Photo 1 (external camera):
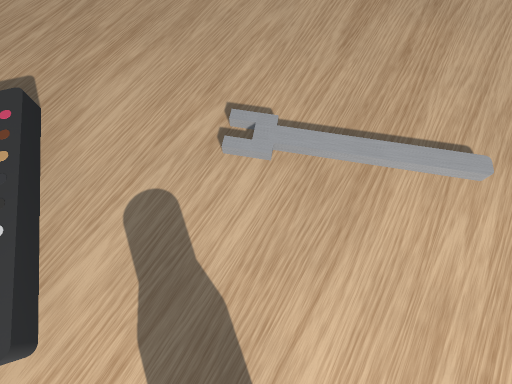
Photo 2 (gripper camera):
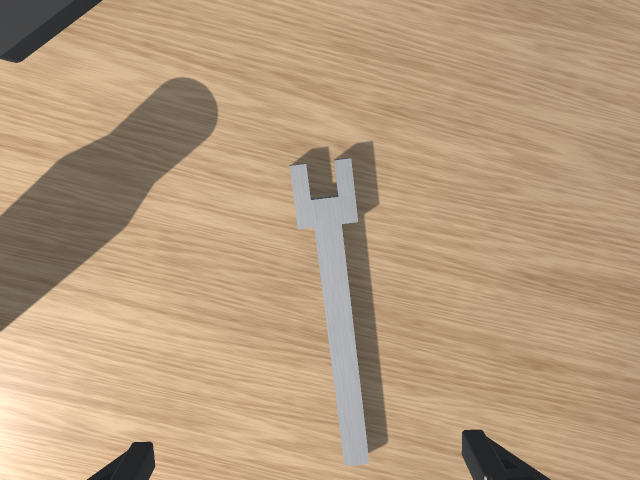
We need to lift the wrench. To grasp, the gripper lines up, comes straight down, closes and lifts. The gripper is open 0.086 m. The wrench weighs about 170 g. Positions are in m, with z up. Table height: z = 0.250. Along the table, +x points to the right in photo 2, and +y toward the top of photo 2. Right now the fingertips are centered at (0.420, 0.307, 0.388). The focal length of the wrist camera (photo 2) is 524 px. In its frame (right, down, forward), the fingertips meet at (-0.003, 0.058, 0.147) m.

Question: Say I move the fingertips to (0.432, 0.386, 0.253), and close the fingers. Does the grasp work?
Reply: No
